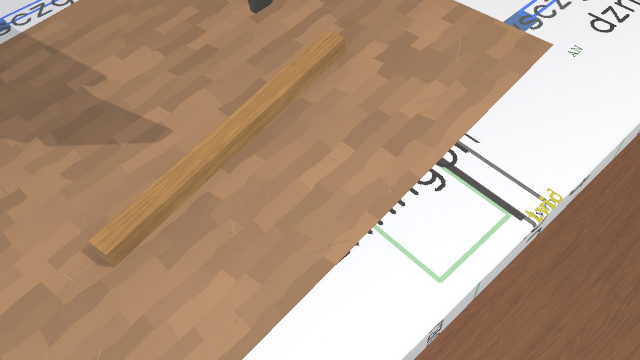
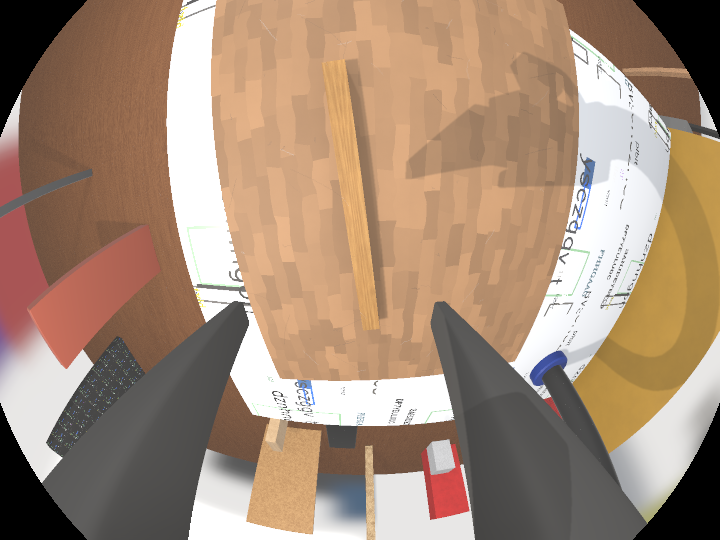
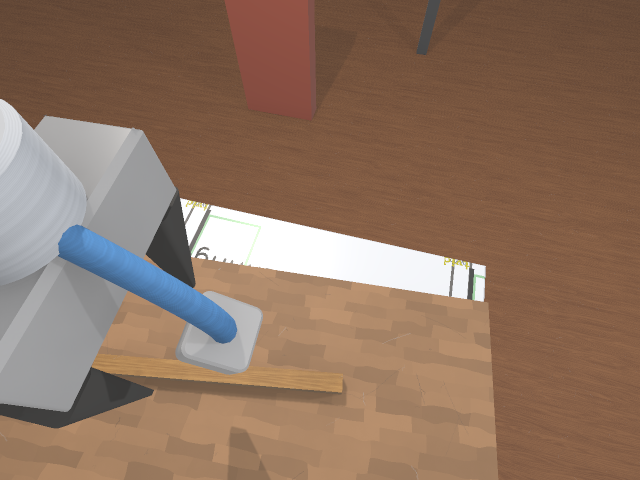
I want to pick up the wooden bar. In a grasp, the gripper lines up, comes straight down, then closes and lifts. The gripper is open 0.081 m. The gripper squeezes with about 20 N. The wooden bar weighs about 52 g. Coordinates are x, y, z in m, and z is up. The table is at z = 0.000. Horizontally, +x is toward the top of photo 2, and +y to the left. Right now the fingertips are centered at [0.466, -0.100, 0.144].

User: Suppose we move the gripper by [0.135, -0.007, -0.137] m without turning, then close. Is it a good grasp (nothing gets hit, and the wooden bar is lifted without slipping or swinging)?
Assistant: Yes

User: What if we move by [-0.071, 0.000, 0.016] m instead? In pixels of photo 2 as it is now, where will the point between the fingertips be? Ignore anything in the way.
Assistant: [342, 424]

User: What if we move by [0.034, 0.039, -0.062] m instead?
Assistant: [279, 201]
